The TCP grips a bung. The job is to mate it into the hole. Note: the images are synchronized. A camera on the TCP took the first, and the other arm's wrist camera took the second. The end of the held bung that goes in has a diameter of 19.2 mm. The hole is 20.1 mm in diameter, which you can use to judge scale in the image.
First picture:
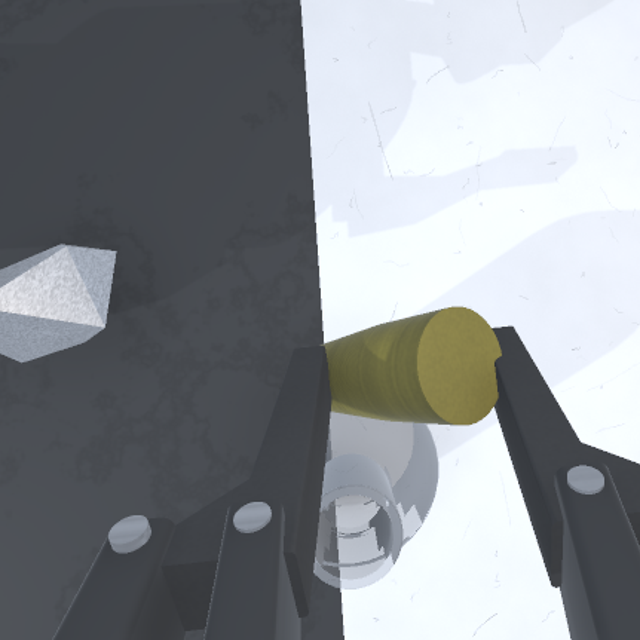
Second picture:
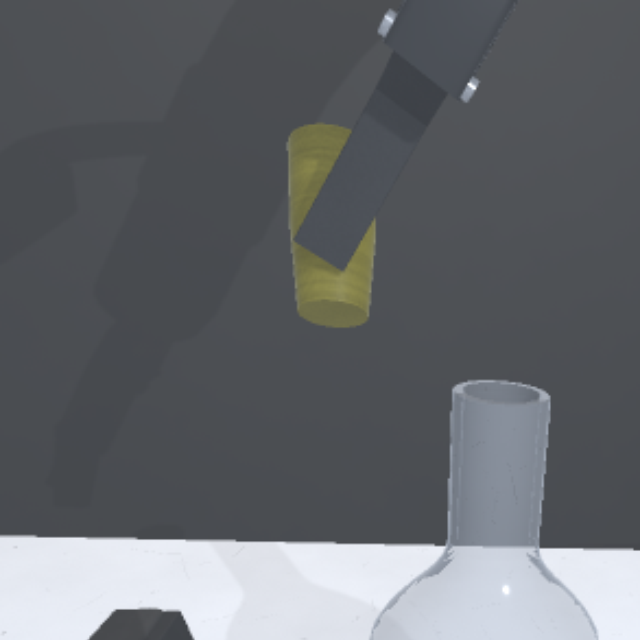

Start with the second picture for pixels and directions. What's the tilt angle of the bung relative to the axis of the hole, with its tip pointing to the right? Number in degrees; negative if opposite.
2
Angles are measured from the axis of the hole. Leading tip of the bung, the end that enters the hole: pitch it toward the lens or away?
Away
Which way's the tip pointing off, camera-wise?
Toward the camera.
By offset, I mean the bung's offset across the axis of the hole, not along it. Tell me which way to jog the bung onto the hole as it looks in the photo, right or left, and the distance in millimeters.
Right, 40.2 millimeters
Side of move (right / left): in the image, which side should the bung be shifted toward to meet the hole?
Right
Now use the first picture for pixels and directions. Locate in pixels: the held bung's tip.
(334, 376)
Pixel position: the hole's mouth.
(352, 537)
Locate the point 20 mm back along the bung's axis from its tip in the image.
(387, 371)
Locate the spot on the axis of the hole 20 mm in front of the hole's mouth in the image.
(354, 567)
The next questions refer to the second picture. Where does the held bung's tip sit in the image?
(333, 314)
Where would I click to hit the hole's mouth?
(502, 392)
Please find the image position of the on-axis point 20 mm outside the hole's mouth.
(506, 312)
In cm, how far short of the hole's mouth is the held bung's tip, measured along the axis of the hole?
1.61 cm
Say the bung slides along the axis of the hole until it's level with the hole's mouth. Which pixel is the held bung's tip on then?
(335, 381)
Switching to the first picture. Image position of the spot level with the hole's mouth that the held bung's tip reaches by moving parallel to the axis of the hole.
(335, 373)
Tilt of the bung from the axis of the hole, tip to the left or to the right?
Left
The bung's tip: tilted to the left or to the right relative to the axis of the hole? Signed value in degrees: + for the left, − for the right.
32
